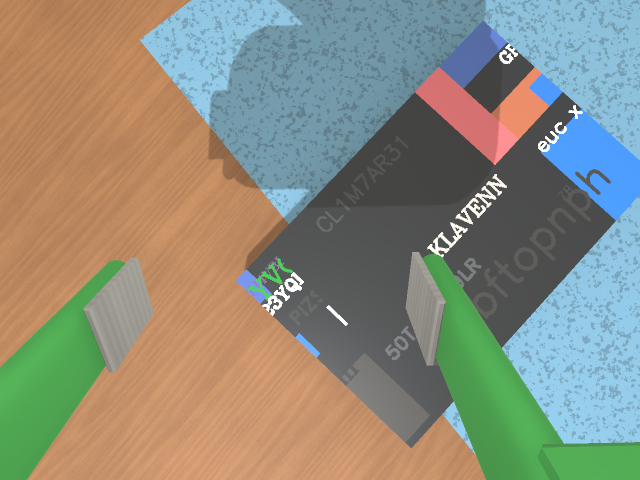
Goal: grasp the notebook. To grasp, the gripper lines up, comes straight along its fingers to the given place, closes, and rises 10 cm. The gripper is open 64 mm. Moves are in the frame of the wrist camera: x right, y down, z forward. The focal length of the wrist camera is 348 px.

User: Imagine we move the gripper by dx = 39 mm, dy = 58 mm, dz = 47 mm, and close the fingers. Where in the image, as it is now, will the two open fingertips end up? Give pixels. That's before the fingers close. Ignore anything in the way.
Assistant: [311, 423] and [479, 419]

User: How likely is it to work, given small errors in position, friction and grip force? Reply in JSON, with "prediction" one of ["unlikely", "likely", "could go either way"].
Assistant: {"prediction": "unlikely"}
